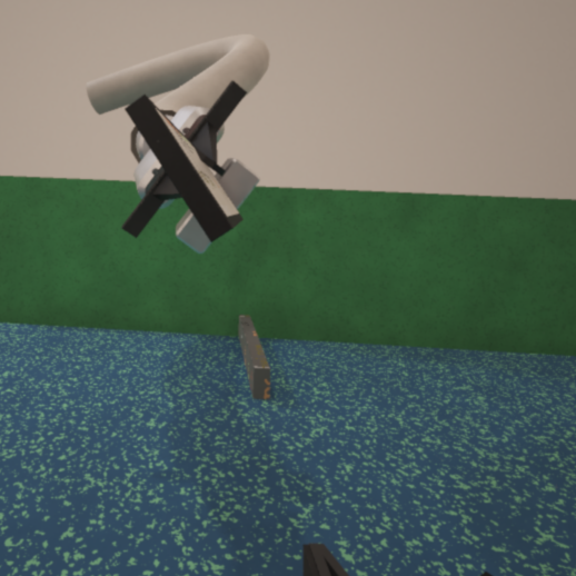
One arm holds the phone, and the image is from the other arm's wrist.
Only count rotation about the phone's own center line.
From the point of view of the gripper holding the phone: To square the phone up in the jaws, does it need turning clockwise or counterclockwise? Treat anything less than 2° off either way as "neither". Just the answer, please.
clockwise
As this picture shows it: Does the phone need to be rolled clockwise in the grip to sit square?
no
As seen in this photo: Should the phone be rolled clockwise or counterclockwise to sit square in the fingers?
counterclockwise
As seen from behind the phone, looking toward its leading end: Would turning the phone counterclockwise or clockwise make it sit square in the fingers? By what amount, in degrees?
clockwise, 19°
